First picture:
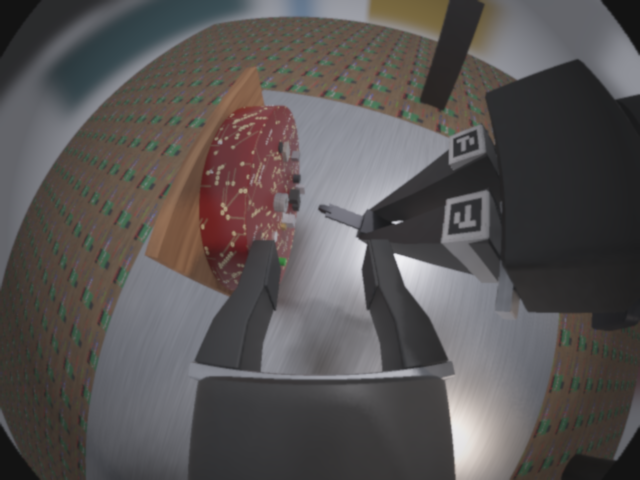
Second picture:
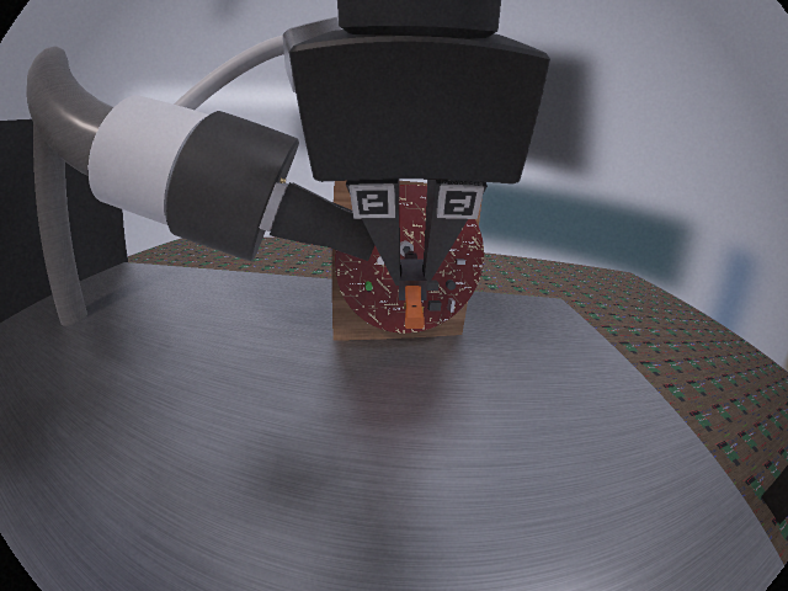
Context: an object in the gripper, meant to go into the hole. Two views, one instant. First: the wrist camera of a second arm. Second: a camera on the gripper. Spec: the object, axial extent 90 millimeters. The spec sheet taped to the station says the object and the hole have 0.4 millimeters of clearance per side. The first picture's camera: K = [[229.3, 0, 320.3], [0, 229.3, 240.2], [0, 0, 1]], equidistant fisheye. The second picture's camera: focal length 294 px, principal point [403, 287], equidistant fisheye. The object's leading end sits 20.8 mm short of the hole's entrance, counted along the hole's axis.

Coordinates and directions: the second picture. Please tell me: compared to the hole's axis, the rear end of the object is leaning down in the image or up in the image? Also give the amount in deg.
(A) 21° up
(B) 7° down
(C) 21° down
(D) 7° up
B
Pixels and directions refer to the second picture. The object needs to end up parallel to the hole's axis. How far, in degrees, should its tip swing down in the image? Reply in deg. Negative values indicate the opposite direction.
7
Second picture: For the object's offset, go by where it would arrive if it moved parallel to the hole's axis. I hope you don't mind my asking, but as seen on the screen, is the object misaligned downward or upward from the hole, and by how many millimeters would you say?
Upward, 2.8 mm
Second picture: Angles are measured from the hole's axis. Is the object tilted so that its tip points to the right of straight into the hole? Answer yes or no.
yes
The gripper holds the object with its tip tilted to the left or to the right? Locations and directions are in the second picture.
The tip is tilted to the right.
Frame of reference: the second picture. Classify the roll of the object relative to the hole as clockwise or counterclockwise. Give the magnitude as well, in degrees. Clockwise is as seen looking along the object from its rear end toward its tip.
Unclear from this view: somewhere between 17° clockwise and 23° counterclockwise. I'd look again from closer, or from another side.
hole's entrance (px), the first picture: [286, 203]
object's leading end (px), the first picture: [318, 207]
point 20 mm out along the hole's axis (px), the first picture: [317, 205]
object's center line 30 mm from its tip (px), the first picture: [364, 224]
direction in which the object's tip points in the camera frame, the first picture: [-0.94, -0.35, 0.00]
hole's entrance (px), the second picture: [406, 249]
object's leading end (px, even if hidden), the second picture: [410, 252]
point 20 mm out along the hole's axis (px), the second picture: [413, 255]
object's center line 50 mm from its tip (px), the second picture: [412, 283]
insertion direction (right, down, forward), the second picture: [-0.22, -0.34, 0.91]
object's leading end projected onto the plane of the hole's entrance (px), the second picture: [404, 246]
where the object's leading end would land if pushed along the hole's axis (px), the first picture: [284, 204]
